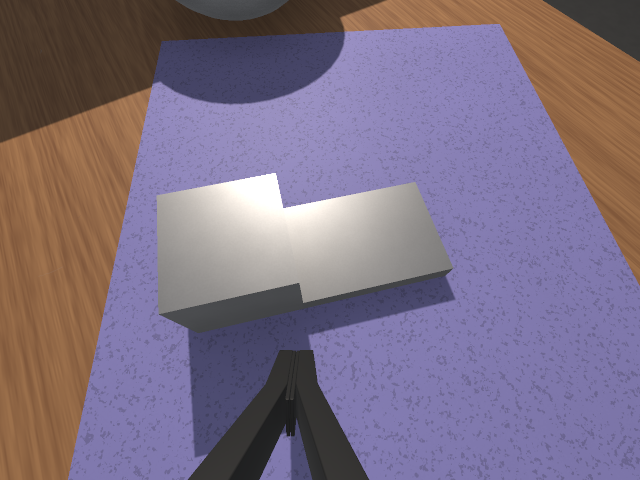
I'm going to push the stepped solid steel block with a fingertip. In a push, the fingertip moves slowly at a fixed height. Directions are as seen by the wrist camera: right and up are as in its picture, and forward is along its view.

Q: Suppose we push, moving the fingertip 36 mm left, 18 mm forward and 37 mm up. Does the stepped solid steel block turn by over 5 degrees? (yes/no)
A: yes

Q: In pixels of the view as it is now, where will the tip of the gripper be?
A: (223, 274)

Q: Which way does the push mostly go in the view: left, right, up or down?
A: up

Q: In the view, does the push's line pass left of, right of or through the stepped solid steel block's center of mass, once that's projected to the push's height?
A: Left of it
